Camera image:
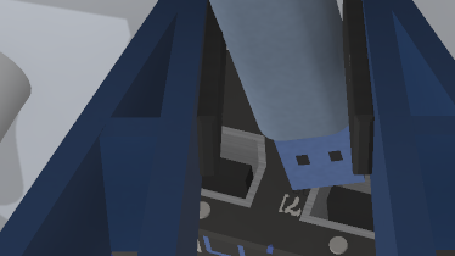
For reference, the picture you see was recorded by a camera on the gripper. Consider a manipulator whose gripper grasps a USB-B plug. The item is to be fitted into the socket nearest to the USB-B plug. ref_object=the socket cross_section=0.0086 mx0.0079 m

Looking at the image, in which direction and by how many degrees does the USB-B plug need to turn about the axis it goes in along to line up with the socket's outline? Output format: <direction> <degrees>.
clockwise 19
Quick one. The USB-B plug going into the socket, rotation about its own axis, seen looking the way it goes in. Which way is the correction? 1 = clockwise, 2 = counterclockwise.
1
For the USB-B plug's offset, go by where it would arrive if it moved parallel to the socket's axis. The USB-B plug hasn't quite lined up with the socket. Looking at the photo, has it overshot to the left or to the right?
It has overshot to the left.
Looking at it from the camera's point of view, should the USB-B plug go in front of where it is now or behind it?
front
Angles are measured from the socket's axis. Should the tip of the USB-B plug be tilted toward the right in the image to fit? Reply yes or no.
no
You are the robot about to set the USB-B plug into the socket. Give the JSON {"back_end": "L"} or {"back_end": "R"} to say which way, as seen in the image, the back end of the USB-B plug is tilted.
{"back_end": "L"}
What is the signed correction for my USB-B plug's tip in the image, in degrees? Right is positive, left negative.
-8°
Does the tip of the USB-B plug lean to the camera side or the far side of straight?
It leans to the camera side, by 3°.
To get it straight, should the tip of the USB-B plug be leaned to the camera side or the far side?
Lean it 3° to the far side.
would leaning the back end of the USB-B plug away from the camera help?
no
